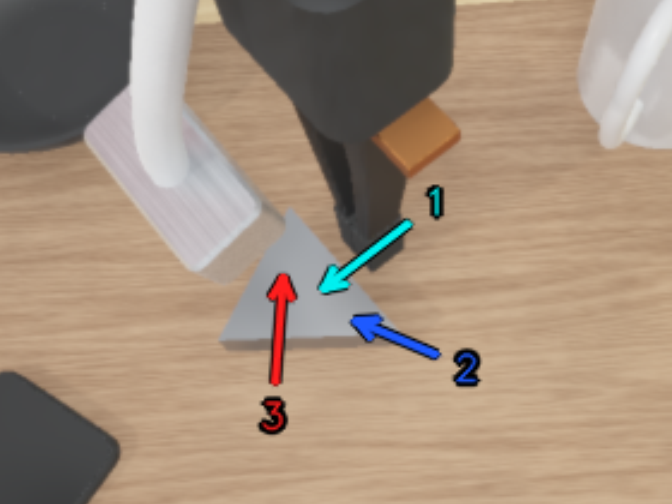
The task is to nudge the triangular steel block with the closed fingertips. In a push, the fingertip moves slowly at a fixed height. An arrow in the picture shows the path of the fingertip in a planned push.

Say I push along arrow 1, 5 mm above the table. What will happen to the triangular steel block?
It slides along with almost no turn.
